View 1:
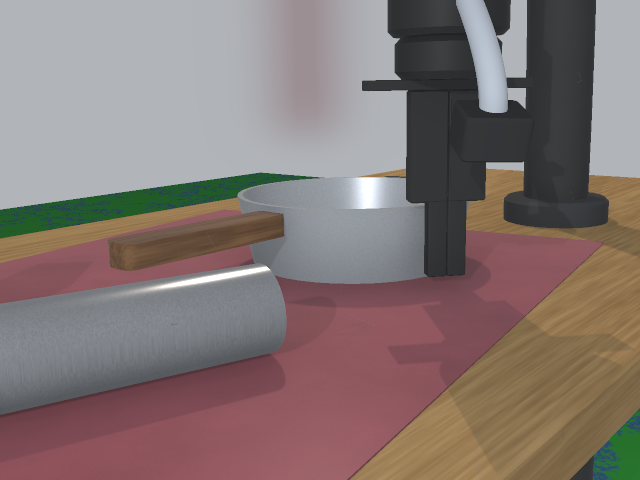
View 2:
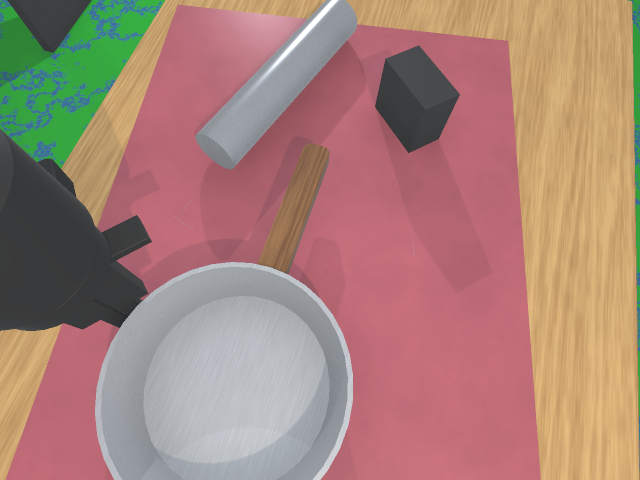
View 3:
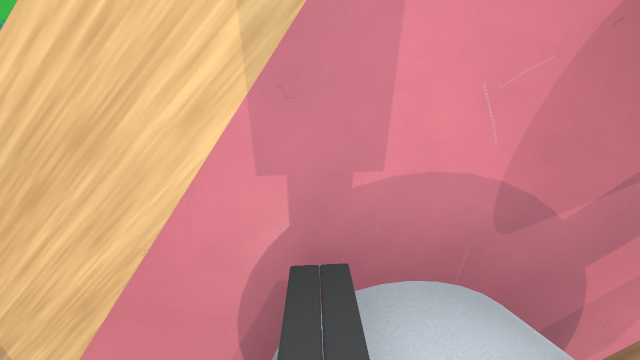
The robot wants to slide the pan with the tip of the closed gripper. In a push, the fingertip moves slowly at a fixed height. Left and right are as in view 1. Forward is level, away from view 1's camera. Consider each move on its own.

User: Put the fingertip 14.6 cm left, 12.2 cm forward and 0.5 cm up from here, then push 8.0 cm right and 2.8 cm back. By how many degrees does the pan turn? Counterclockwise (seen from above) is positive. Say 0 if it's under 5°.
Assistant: -19

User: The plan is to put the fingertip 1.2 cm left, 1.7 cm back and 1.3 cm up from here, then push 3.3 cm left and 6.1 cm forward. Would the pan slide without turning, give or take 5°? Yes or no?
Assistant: Yes

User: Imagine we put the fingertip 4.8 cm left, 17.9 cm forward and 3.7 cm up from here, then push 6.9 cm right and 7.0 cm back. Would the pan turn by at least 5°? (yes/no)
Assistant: yes
